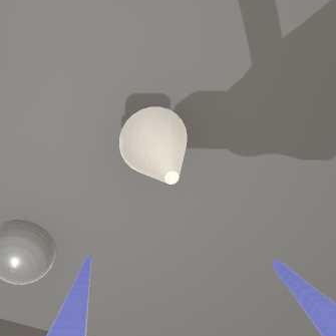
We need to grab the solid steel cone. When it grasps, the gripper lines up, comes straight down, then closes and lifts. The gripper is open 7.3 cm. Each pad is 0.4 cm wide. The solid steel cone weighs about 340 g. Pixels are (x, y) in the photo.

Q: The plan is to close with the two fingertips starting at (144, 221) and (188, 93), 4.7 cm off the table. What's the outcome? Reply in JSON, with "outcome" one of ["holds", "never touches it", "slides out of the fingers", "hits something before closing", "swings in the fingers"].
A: {"outcome": "holds"}
